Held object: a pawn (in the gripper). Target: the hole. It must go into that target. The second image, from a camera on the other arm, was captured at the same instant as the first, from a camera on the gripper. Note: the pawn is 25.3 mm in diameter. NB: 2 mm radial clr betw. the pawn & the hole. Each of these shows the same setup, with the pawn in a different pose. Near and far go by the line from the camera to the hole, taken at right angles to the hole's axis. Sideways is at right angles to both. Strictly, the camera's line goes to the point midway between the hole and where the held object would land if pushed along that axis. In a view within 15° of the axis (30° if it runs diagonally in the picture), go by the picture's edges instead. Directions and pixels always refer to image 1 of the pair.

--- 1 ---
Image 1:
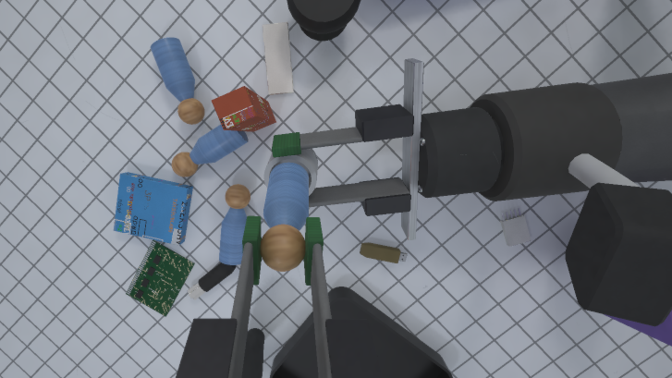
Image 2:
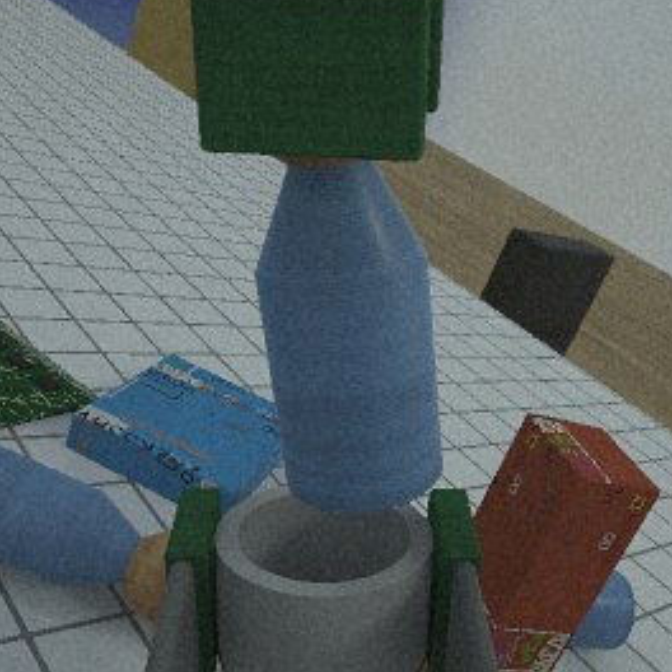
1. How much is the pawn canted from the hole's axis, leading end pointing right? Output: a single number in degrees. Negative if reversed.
-4.9
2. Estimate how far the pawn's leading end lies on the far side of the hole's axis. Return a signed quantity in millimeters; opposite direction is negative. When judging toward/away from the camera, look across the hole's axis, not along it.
-6.5
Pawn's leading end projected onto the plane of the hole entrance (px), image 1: (291, 170)

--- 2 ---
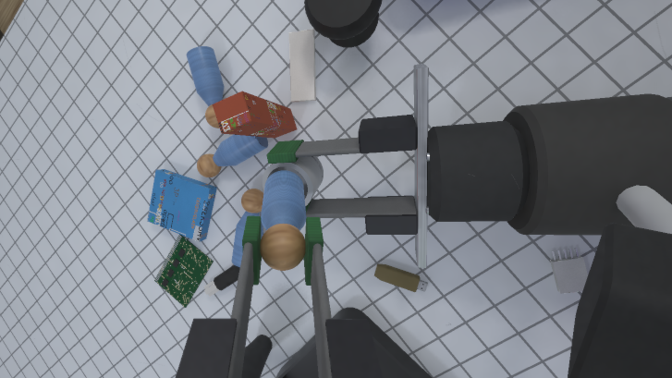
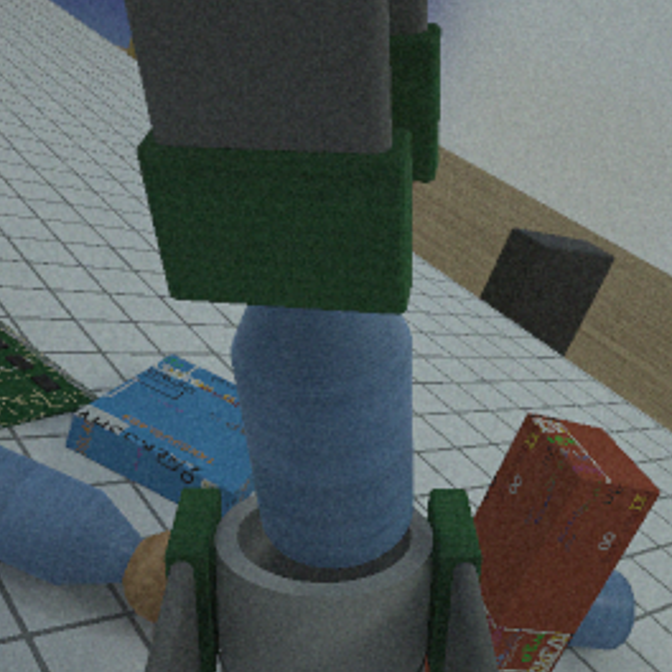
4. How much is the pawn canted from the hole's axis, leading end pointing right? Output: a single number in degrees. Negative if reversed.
-17.6
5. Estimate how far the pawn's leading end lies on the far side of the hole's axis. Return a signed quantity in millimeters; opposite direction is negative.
-1.7
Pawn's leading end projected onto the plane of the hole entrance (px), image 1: (287, 184)

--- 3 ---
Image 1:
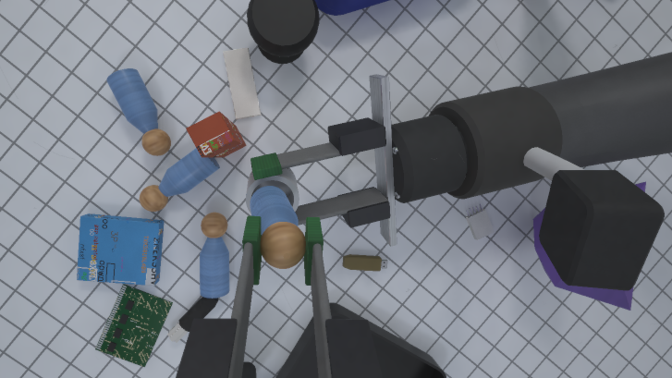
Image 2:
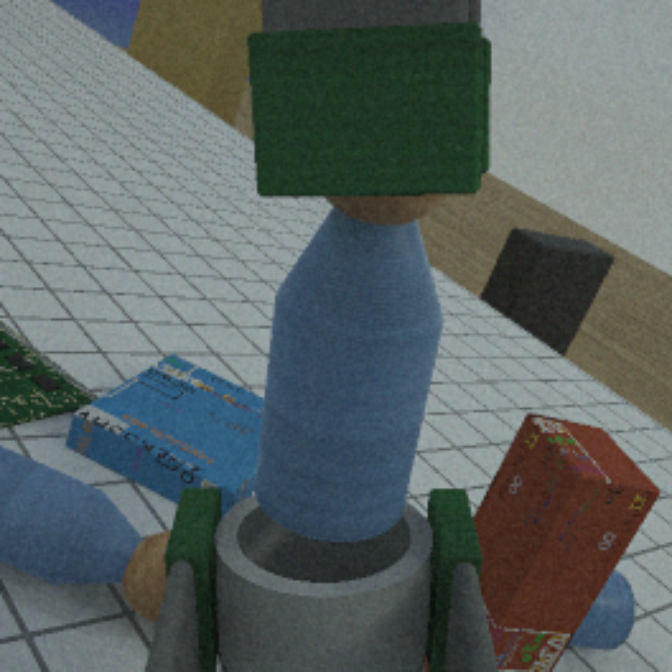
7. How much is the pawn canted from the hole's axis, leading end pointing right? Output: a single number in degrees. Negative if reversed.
-6.6
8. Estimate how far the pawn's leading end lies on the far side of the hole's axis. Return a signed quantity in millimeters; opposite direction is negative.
-0.3
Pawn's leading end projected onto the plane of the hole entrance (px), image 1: (268, 199)

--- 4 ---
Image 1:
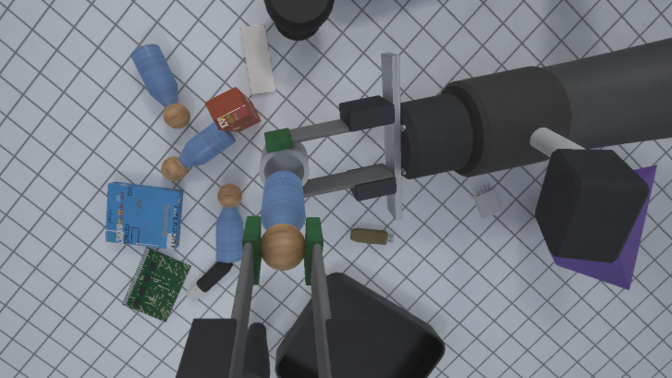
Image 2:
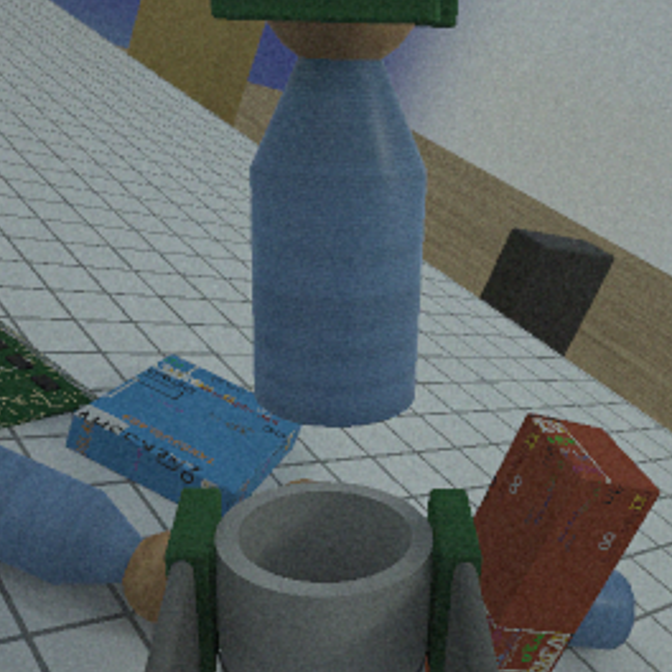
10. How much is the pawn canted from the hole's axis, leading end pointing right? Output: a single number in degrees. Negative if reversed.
-0.5
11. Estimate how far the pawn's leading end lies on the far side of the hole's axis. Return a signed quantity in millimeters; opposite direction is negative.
-1.3
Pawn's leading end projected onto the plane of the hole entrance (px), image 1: (283, 170)

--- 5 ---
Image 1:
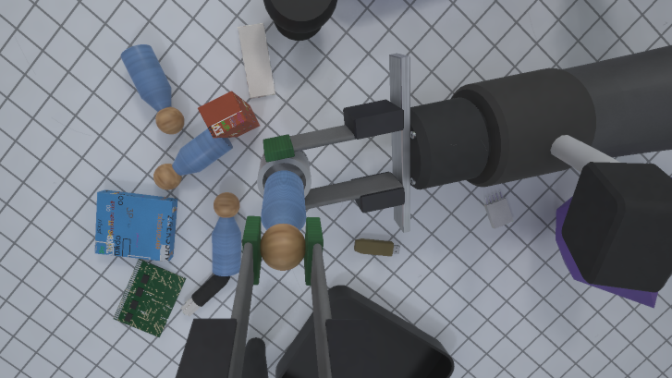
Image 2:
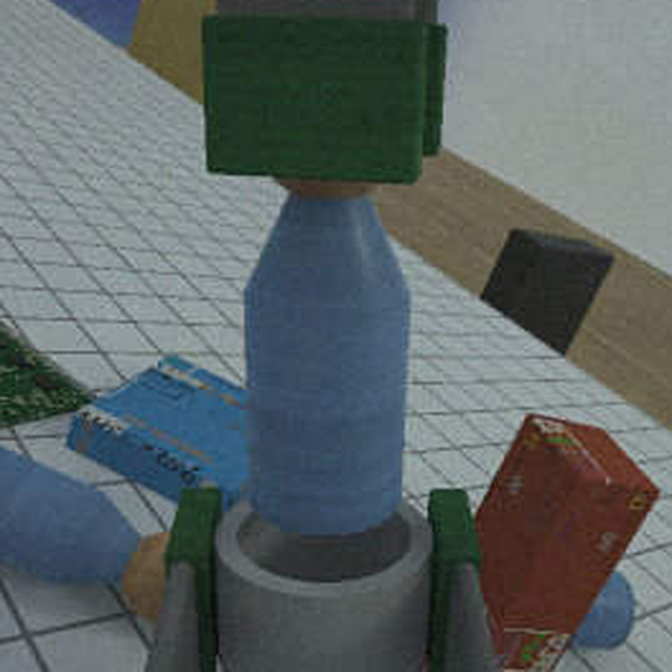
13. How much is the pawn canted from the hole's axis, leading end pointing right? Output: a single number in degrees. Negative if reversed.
0.0
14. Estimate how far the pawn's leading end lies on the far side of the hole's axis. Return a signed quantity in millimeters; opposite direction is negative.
0.0
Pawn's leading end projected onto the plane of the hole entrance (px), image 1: (284, 182)
